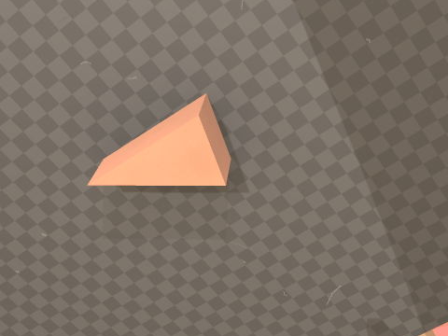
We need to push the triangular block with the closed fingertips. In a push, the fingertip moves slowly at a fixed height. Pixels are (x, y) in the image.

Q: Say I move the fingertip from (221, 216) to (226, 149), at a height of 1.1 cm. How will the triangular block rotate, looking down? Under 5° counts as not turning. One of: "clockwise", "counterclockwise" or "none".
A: counterclockwise
